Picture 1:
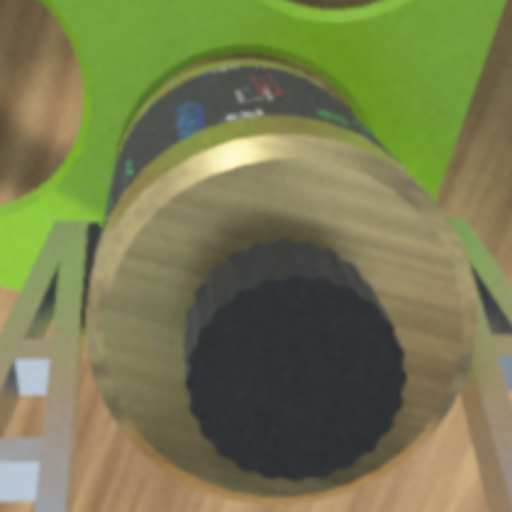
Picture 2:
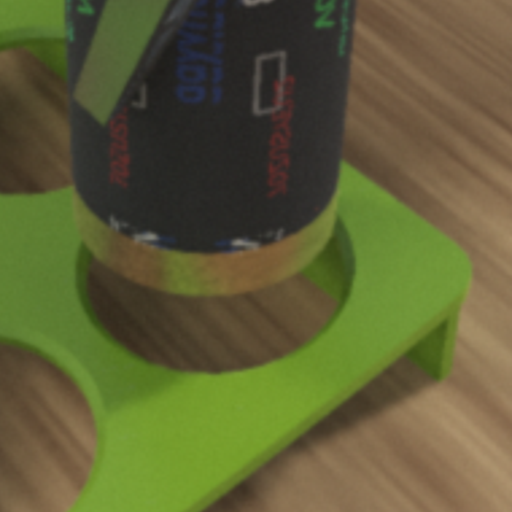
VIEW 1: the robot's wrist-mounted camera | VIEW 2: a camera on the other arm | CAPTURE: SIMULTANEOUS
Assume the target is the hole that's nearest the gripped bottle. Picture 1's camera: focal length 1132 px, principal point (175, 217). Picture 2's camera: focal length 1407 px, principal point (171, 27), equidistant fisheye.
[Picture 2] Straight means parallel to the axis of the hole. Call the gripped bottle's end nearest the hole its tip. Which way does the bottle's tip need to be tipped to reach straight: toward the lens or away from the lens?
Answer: Away from the lens, by 7.0°.
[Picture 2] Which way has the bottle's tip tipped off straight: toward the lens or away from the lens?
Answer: Toward the lens, by 7.0°.
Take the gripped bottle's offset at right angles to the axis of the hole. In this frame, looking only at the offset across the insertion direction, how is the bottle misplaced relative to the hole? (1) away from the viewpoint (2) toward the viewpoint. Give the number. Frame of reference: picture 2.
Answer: 1
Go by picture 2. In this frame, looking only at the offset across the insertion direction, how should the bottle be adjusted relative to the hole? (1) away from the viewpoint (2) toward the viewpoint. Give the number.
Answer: 2
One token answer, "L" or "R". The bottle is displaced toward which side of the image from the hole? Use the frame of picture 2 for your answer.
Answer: L
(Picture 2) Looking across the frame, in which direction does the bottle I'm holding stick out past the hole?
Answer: To the left.
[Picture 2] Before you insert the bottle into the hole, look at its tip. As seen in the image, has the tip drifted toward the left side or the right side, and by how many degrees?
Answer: The left side, 4.2 degrees
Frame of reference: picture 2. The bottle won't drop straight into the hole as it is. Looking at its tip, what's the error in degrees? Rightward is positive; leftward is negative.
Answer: -4.2°
